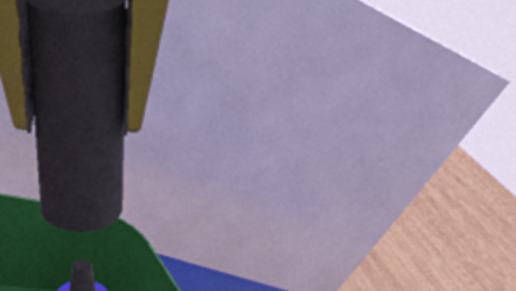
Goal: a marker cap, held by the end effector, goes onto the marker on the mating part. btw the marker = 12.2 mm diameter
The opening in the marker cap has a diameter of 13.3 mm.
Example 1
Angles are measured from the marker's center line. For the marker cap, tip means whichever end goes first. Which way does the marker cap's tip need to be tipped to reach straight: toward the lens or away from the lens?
Toward the lens, by 3°.

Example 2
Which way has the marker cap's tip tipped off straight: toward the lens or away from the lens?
Away from the lens, by 3°.

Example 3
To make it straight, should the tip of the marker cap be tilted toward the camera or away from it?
The tip should be tilted 3° toward the camera.

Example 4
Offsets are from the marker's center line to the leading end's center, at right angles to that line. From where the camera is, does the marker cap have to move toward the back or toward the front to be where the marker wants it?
front
